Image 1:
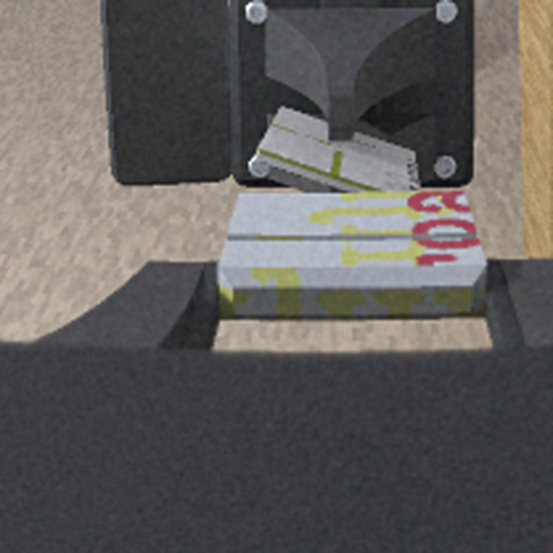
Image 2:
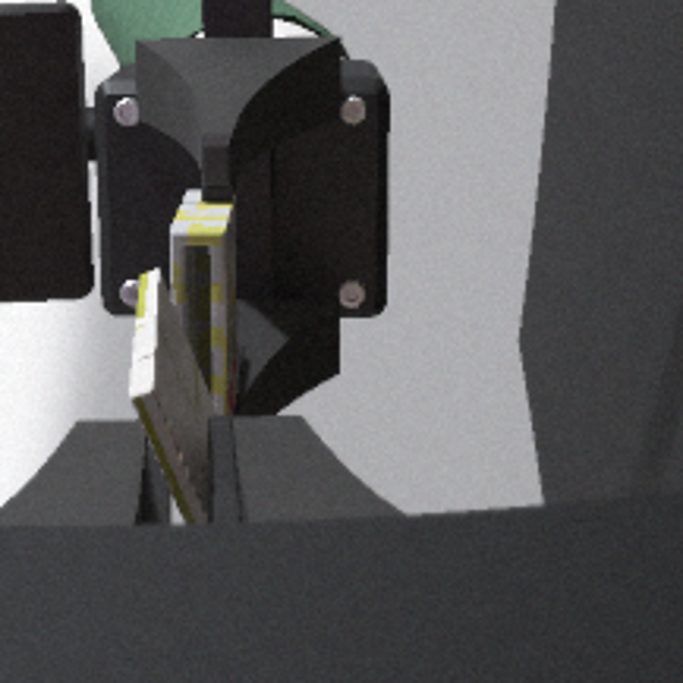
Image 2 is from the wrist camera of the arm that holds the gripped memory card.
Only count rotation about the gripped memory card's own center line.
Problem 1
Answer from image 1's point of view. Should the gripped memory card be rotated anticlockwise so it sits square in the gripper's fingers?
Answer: yes
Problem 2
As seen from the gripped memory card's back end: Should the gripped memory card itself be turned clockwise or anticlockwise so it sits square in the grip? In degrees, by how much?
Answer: 19° clockwise
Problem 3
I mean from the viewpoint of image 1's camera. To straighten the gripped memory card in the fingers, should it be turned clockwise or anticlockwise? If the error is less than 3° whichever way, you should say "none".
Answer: anticlockwise
